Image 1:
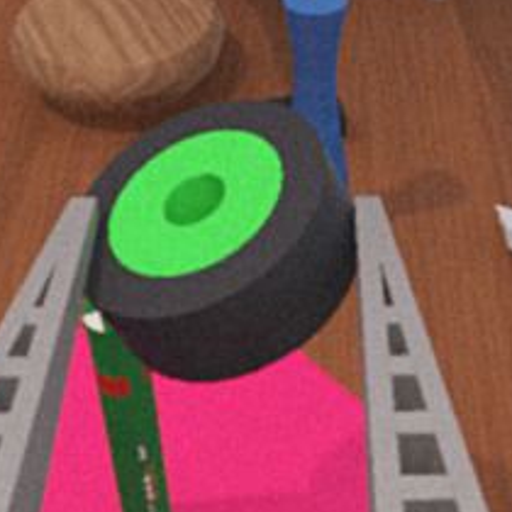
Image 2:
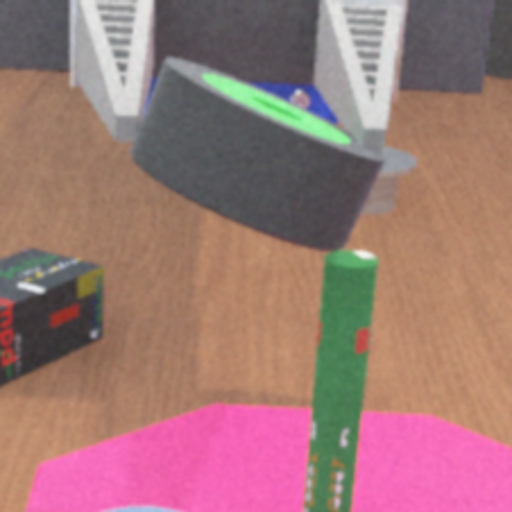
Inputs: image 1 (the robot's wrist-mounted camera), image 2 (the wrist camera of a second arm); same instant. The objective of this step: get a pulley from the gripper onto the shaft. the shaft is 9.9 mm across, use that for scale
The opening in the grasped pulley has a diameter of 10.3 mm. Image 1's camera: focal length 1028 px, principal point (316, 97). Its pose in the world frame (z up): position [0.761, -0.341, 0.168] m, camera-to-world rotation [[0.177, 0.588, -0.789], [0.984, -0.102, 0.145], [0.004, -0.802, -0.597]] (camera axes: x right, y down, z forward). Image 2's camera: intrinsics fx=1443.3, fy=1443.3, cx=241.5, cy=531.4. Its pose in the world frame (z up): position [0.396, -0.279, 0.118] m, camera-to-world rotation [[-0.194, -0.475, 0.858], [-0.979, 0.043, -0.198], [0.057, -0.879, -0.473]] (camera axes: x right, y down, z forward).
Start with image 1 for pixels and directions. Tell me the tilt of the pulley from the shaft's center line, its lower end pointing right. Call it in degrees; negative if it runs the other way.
+21
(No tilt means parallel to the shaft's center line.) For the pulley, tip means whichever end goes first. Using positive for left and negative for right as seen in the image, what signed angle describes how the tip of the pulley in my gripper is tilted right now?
-21°
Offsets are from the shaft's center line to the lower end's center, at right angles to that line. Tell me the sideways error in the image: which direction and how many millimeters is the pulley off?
Right, 20.9 mm
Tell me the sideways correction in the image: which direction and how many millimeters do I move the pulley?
Left, 20.9 mm
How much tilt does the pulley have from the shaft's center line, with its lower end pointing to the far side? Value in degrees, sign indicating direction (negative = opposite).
+1
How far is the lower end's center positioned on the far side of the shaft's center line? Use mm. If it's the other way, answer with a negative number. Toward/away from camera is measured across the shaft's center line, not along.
-4.3
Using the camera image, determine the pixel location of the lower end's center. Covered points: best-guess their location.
(239, 269)
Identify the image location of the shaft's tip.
(112, 308)
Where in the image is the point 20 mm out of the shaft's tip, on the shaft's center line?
(97, 219)
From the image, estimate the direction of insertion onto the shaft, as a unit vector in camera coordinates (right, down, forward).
[0.00, 0.80, 0.60]
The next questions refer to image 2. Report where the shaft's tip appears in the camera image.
(351, 258)
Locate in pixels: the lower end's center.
(237, 201)
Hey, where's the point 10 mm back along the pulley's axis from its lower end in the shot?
(259, 149)
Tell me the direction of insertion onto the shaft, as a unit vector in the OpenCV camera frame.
[-0.06, 0.88, 0.47]
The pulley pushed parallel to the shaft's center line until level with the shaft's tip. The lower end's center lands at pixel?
(234, 252)
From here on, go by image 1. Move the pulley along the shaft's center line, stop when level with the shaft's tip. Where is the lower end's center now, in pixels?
(241, 309)
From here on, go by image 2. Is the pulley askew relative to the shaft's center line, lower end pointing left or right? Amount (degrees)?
Left, 20°
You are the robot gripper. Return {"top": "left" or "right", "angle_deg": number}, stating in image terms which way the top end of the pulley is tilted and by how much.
{"top": "right", "angle_deg": 20}
